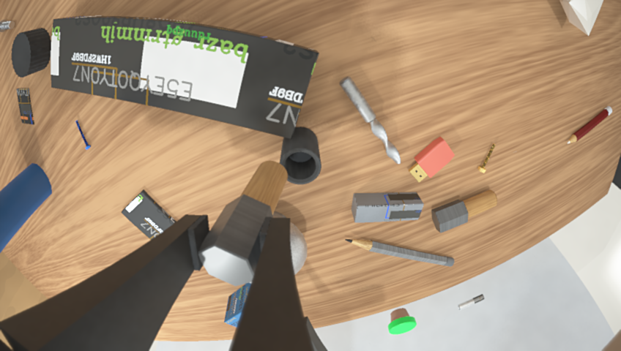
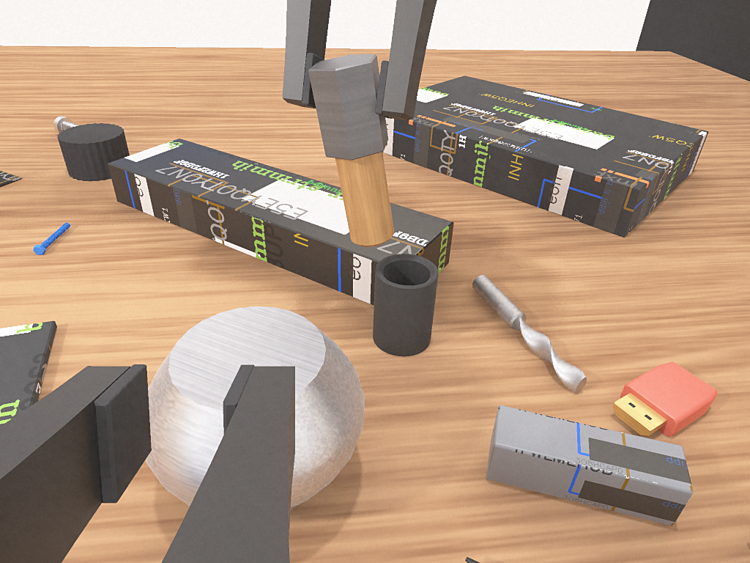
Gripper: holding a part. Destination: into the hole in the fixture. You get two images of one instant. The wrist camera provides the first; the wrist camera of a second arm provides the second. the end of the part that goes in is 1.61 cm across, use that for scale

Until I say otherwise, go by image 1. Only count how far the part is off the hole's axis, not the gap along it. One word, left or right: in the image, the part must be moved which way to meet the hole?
right
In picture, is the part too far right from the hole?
No
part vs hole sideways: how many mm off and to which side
14.1 mm, left
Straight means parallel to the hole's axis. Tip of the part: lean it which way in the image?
Left
